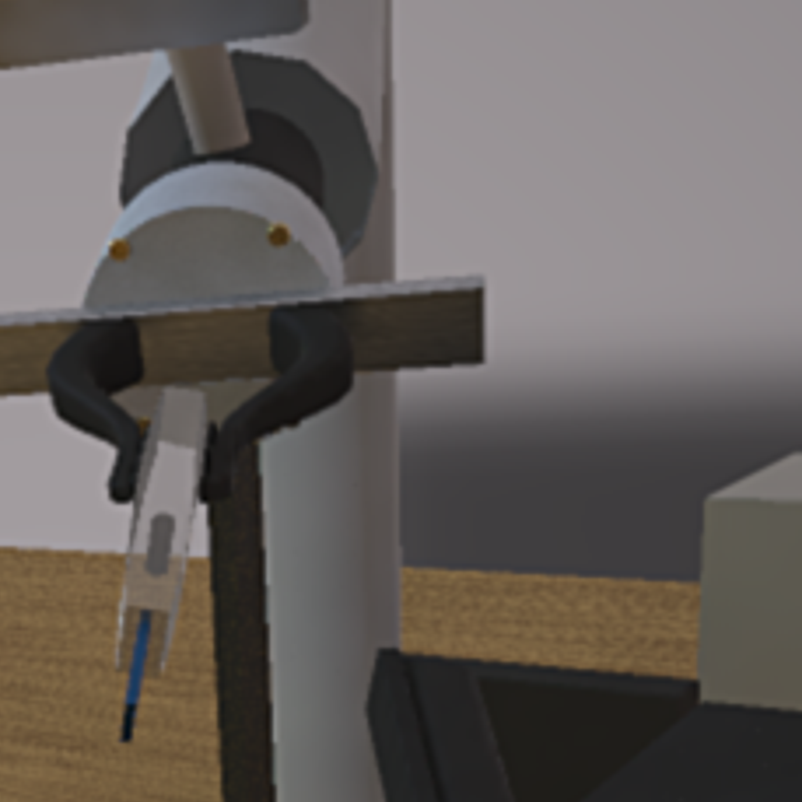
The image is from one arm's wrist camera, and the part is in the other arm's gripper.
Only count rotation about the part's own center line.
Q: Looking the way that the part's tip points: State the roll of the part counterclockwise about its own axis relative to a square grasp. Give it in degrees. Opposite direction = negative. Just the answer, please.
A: +14
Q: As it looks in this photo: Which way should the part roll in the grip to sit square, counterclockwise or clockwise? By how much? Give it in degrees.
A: counterclockwise, 14 degrees
